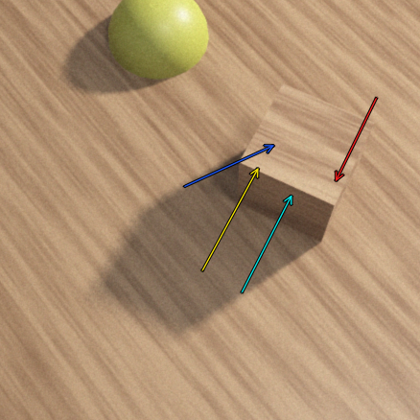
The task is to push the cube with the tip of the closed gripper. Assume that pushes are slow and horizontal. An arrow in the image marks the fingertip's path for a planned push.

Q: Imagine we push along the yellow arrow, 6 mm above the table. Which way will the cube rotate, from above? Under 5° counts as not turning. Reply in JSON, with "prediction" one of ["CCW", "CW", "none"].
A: {"prediction": "CW"}
